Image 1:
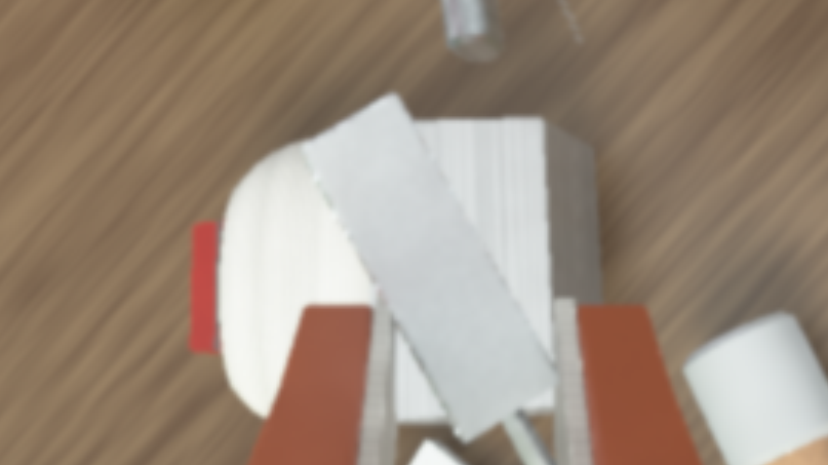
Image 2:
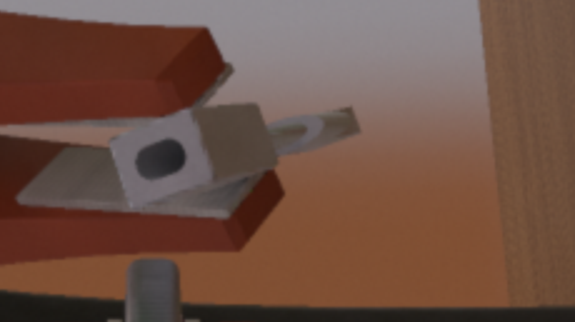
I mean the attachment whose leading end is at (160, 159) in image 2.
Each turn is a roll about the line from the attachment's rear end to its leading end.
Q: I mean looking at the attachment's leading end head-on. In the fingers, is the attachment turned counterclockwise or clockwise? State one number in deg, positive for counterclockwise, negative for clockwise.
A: 5

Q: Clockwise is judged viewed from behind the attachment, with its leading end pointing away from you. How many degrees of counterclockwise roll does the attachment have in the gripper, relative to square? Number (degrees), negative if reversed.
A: -5

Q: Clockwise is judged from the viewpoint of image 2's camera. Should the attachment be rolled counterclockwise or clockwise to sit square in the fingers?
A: clockwise
